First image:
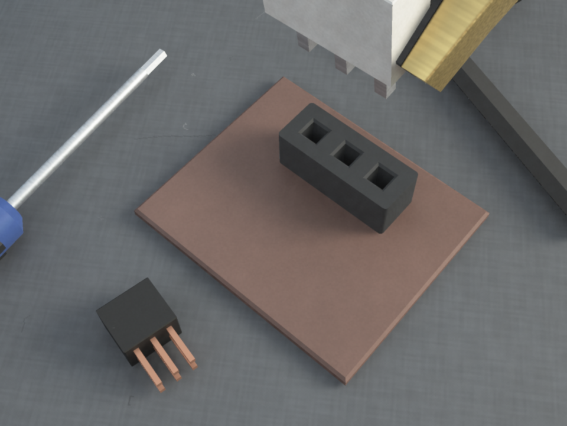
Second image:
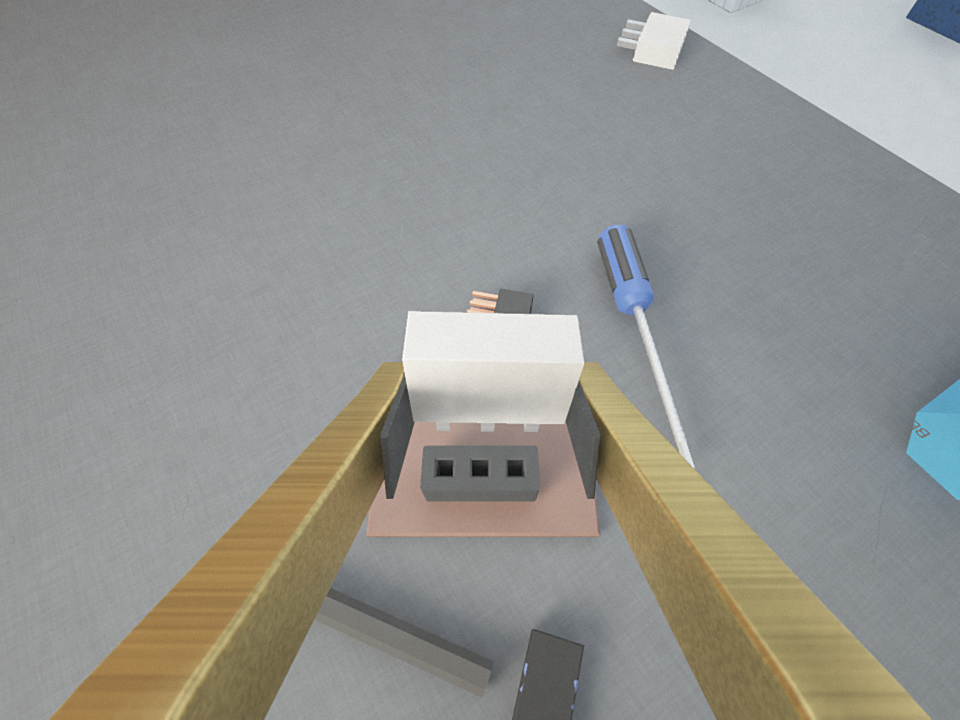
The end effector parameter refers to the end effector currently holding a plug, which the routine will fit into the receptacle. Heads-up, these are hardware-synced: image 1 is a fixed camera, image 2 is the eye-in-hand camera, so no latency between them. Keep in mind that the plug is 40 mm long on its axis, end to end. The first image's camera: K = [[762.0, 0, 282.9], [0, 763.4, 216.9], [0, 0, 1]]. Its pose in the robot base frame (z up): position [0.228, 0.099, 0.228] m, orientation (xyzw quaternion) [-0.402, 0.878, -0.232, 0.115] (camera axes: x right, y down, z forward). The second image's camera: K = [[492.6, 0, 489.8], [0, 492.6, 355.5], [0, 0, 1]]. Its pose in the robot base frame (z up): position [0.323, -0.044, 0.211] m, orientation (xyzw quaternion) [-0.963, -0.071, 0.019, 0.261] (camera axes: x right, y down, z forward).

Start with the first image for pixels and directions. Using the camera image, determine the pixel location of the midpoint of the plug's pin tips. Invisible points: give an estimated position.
(345, 66)
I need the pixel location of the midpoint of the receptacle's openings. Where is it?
(347, 153)
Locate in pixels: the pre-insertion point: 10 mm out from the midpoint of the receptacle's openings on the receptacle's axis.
(349, 132)
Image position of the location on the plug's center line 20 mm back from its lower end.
(342, 10)
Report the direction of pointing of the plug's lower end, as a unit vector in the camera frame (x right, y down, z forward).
[0.11, 0.45, 0.89]
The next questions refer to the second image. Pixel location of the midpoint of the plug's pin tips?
(487, 425)
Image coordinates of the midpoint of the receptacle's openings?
(480, 467)
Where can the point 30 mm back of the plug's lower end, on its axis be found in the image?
(491, 362)
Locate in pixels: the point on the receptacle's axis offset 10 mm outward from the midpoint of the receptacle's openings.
(479, 457)
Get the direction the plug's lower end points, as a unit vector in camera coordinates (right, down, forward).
[-0.04, 0.59, 0.81]
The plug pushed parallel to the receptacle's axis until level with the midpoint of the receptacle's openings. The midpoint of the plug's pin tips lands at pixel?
(487, 465)
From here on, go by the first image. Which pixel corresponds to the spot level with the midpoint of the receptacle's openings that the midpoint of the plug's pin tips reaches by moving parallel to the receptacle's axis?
(338, 150)
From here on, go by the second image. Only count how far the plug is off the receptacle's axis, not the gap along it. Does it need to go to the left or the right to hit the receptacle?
left
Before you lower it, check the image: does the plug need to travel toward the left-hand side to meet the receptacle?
Yes
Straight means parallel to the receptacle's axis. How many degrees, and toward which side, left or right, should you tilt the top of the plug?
2 degrees, left
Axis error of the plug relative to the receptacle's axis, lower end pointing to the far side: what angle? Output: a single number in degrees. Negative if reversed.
-6
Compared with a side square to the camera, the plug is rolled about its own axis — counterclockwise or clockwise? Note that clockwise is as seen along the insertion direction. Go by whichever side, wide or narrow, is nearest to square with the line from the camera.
Counterclockwise
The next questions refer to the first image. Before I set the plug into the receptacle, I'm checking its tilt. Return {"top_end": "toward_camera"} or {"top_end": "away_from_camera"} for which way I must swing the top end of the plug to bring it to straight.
{"top_end": "away_from_camera"}
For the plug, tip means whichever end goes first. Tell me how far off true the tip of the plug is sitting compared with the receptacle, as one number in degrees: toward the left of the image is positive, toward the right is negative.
-5°
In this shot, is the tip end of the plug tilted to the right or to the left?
It's tilted to the right.
